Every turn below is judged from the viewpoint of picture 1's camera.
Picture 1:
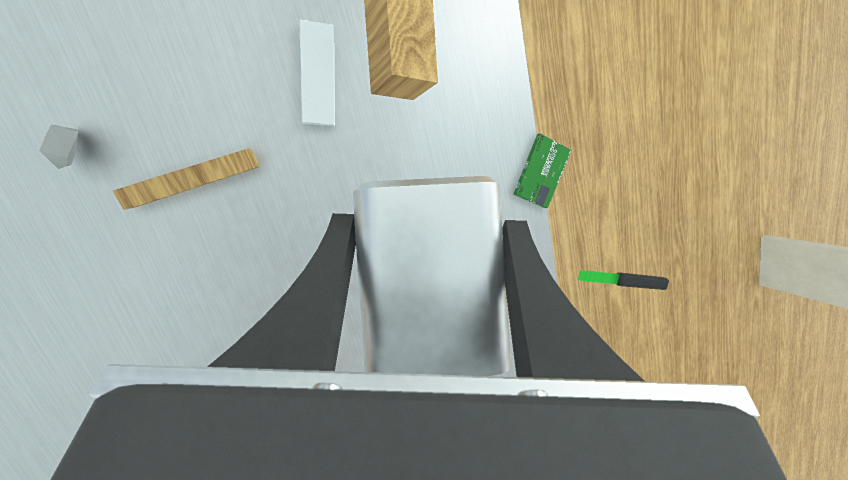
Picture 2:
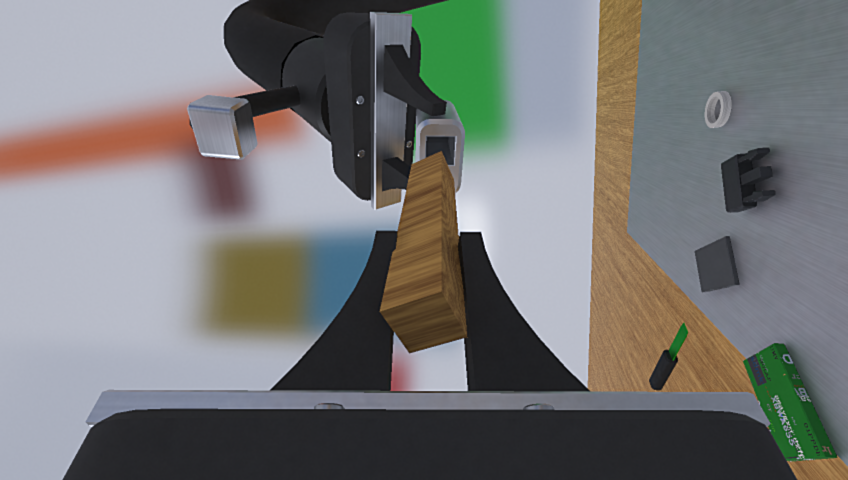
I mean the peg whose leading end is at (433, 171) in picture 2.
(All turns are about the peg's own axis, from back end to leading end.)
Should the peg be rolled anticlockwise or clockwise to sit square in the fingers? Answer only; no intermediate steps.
Anticlockwise
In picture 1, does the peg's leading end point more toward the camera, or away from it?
Toward
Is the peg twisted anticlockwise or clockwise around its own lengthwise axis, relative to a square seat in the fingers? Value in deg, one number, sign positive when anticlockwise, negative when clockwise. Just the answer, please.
-26
